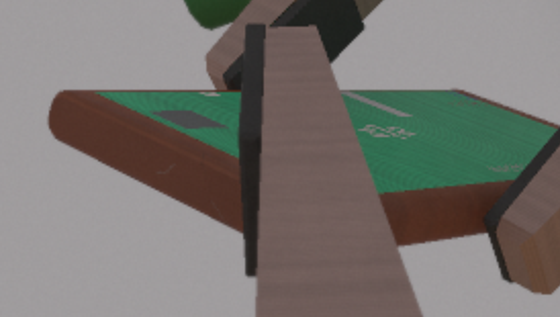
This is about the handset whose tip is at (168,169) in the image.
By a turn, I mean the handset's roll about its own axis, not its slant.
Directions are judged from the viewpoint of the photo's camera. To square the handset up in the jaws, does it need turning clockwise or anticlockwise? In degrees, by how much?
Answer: 5° clockwise
